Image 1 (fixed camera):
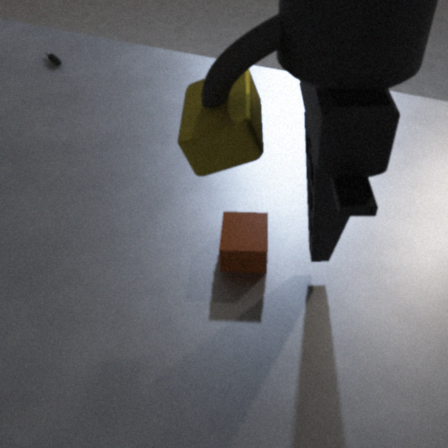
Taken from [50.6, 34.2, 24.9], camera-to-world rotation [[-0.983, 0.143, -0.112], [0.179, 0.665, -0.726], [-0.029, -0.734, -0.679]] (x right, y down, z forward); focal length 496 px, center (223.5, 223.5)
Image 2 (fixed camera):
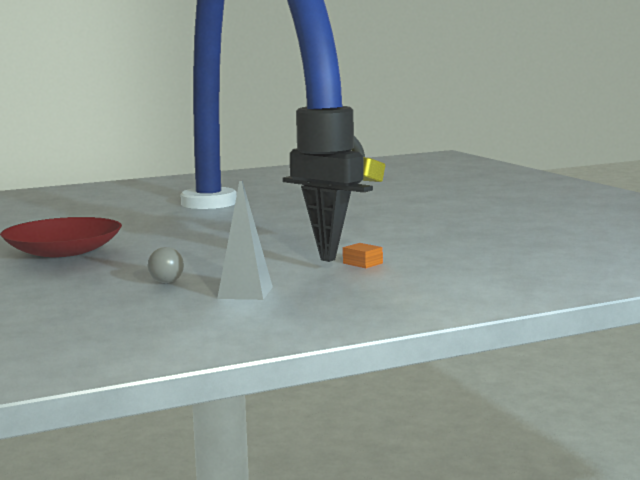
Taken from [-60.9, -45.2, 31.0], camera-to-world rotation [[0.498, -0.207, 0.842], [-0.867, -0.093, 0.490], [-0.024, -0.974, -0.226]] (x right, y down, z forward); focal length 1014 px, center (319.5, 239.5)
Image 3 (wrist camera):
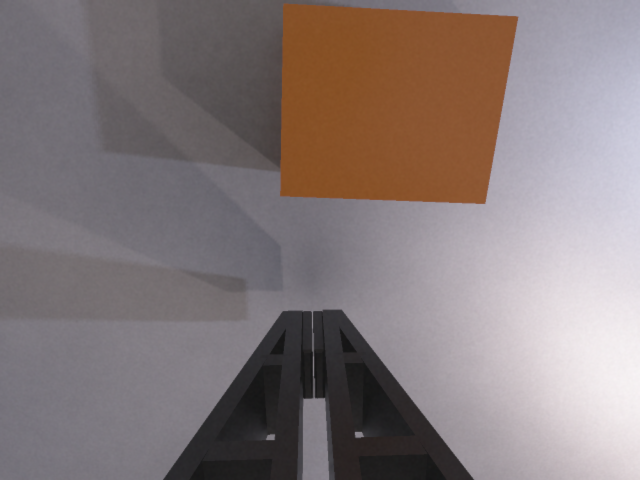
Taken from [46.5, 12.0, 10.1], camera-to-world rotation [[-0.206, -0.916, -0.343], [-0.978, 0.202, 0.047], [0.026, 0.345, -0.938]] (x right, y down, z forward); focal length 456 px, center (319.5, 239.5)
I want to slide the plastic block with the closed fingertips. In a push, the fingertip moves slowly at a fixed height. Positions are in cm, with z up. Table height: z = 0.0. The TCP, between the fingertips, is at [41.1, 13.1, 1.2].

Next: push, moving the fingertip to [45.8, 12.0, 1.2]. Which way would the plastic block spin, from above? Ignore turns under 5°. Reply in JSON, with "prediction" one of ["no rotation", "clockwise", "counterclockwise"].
{"prediction": "clockwise"}

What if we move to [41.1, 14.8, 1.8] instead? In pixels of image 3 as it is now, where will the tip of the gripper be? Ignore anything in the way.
[235, 363]

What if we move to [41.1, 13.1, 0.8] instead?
[312, 322]

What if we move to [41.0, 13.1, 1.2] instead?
[314, 339]
